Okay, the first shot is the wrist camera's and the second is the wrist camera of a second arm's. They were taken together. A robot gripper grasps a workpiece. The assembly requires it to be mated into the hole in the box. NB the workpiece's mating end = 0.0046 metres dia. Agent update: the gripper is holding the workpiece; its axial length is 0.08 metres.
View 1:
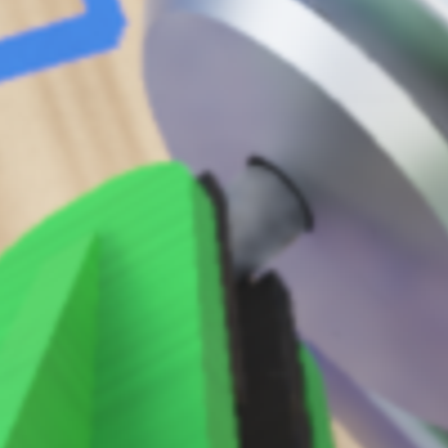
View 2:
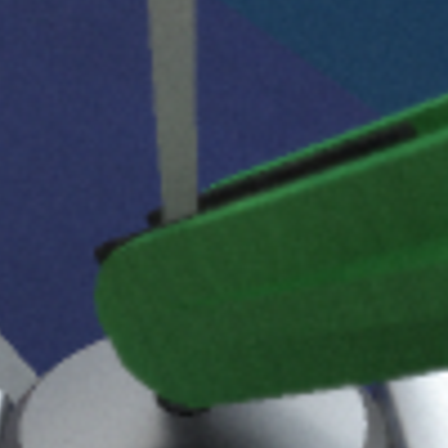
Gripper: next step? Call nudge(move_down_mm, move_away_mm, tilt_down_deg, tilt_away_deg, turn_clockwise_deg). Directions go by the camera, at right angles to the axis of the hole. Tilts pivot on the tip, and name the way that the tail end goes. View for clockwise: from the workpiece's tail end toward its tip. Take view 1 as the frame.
nudge(-0.1, 0.1, 0, 0, 0)
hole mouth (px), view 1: [279, 194]
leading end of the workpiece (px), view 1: [279, 197]
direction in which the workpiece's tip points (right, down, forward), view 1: [0.73, -0.61, 0.31]
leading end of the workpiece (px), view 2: [187, 395]
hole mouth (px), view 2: [186, 396]
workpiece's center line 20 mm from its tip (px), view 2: [178, 181]
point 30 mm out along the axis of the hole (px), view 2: [175, 54]
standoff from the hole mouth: 0.2 mm
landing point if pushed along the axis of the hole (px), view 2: [187, 397]
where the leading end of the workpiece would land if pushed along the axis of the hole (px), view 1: [281, 195]
